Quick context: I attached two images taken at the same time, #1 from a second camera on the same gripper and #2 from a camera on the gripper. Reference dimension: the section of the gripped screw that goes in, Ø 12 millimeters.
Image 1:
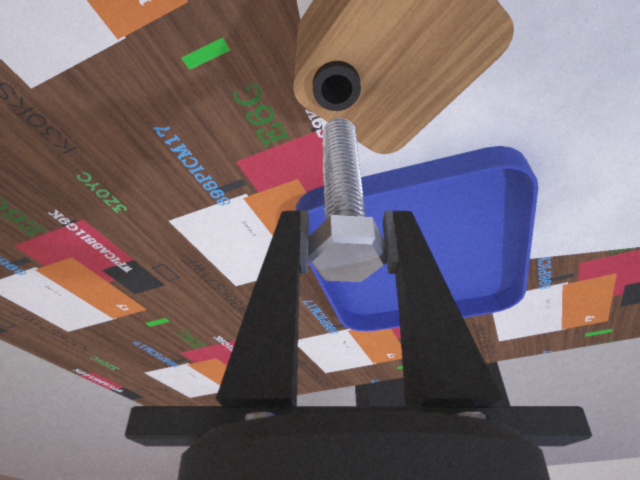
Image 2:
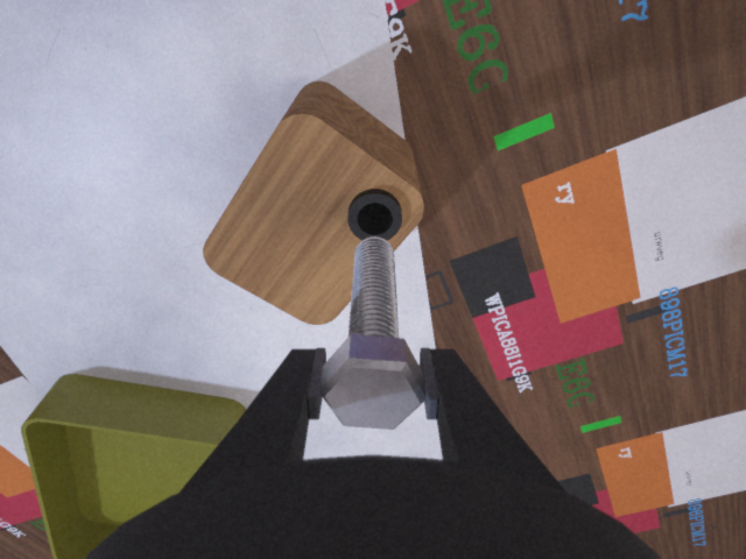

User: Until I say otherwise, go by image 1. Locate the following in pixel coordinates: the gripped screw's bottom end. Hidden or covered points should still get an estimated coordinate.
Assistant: (339, 131)

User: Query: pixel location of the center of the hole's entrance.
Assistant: (336, 89)

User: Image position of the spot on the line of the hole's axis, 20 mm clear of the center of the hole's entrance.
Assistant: (338, 117)

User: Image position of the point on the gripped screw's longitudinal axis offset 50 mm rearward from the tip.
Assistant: (346, 236)

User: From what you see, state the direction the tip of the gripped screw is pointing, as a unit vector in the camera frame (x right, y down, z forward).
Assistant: [-0.01, -0.76, 0.65]

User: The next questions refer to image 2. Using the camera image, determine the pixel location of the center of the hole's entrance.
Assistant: (374, 219)

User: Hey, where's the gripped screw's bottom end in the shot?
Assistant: (374, 253)

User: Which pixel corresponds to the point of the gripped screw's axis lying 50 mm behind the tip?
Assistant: (373, 367)

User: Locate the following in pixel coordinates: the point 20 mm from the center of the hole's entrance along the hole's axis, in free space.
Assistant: (374, 246)

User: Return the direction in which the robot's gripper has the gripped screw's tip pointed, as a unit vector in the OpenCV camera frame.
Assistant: [0.01, -0.53, 0.85]

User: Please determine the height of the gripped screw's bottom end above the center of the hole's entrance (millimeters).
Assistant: 26.6 mm

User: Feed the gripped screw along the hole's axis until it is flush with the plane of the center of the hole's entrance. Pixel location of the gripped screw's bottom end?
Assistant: (374, 215)

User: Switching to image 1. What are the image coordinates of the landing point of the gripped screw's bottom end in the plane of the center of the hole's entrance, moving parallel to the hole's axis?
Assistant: (336, 93)

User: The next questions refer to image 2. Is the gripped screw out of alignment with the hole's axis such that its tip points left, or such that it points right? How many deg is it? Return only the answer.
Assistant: 0°

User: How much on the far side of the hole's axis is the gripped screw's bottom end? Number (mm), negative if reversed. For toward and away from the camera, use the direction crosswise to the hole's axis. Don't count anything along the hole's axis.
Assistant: -1.5
